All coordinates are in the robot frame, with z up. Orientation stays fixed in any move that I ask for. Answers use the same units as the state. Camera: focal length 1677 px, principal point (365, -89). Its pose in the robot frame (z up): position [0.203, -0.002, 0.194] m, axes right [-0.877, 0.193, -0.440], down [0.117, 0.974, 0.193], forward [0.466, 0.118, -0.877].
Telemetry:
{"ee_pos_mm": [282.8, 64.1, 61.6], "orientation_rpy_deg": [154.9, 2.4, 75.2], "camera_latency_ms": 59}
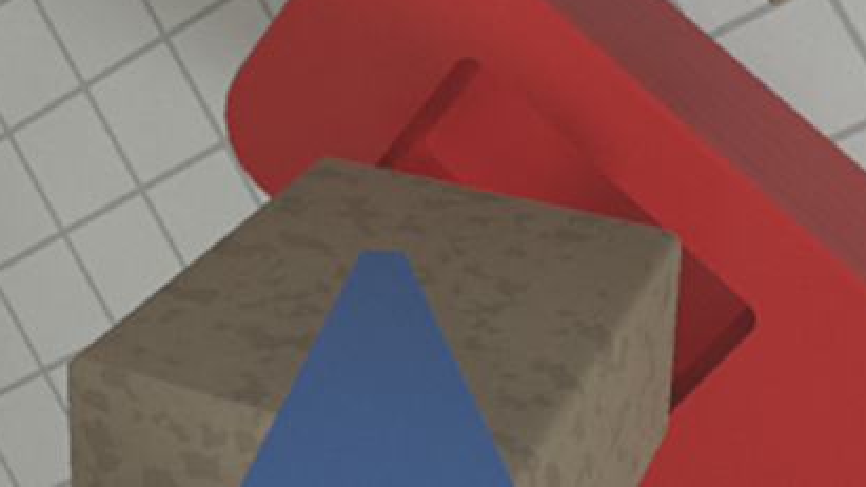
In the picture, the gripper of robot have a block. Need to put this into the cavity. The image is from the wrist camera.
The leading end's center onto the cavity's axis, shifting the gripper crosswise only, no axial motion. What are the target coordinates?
[279.1, 63.5, 61.6]
